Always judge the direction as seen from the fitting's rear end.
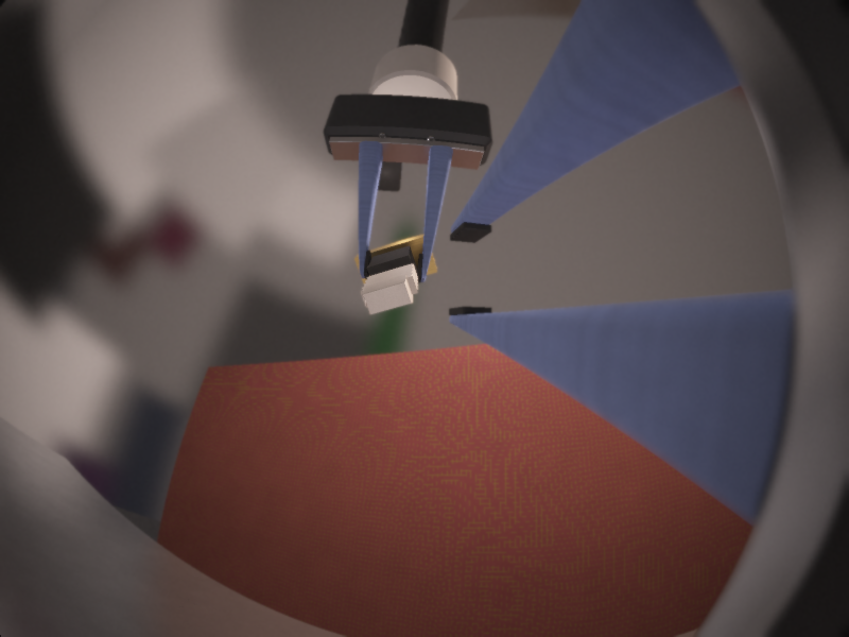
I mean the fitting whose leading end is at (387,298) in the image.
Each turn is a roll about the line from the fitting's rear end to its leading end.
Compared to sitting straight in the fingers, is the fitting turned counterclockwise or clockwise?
Clockwise
